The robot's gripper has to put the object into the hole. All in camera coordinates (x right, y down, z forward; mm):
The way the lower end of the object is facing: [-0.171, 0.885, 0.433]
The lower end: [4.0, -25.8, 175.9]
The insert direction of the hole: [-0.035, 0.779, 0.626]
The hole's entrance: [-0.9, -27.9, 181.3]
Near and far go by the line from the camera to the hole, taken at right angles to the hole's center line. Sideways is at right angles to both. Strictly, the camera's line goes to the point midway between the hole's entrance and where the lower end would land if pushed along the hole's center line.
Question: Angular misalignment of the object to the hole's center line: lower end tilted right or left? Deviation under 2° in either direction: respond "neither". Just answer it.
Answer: Left

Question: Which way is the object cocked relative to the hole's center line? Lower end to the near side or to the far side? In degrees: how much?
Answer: 13° to the near side

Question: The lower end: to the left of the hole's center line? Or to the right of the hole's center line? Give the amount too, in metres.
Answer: 0.0050 m right

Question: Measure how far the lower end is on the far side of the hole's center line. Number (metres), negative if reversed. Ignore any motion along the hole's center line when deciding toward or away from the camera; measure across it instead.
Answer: -0.0055
